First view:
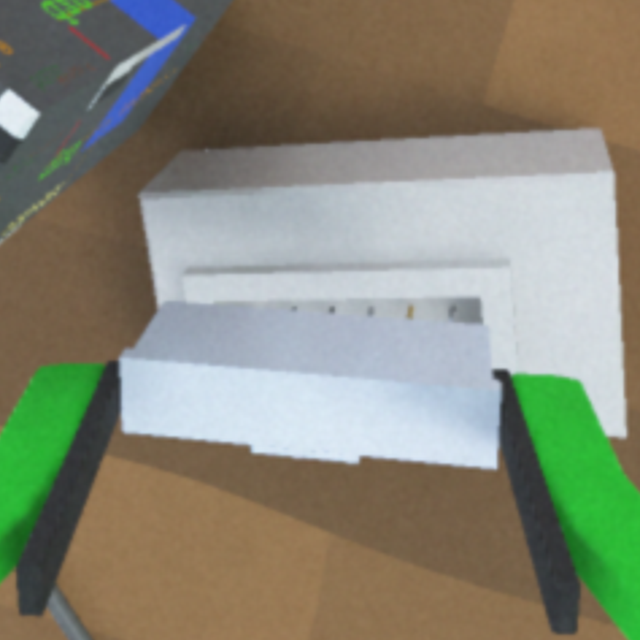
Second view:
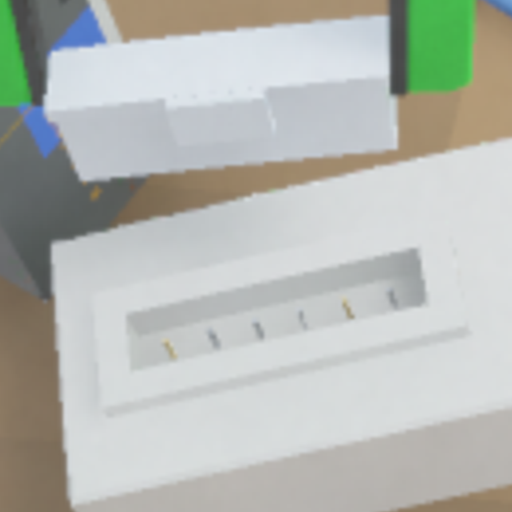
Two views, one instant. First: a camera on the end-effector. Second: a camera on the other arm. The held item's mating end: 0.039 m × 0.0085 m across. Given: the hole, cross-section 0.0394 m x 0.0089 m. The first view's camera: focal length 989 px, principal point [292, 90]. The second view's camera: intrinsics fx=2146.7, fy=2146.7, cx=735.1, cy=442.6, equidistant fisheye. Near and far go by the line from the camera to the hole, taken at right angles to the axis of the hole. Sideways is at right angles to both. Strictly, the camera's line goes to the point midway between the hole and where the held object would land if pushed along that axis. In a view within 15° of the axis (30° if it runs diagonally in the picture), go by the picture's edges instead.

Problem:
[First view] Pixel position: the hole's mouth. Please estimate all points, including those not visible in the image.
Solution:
[346, 327]
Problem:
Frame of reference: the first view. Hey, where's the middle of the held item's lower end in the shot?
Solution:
[322, 343]
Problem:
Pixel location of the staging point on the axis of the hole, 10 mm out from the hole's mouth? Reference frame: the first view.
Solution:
[334, 362]
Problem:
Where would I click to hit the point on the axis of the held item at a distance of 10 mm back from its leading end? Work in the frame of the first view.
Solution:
[310, 387]
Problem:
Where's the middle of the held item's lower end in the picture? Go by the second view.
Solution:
[238, 138]
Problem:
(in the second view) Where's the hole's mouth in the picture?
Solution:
[274, 309]
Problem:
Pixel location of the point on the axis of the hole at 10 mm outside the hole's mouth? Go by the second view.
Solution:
[256, 268]
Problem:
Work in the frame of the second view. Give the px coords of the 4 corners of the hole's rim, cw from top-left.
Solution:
[125, 313], [418, 246], [428, 304], [130, 372]
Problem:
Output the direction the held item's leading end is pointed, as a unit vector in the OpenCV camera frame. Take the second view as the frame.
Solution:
[-0.01, 0.47, 0.88]
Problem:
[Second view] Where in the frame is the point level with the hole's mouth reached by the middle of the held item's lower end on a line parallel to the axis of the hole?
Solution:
[280, 241]
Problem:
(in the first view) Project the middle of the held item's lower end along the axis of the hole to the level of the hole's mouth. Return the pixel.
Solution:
[352, 262]
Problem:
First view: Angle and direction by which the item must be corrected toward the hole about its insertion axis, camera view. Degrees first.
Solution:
7.0° counterclockwise
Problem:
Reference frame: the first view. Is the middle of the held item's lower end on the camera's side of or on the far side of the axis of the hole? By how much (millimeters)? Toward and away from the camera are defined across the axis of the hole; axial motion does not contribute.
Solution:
Camera's side, 10.0 mm
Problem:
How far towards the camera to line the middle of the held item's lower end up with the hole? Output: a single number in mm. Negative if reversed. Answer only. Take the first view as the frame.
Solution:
-10.0
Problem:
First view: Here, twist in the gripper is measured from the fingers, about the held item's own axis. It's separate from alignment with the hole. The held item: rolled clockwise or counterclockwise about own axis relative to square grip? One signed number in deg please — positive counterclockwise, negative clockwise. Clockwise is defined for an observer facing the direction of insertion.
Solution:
0.0
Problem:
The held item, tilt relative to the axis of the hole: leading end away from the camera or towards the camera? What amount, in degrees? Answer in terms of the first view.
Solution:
Away, 1.5°
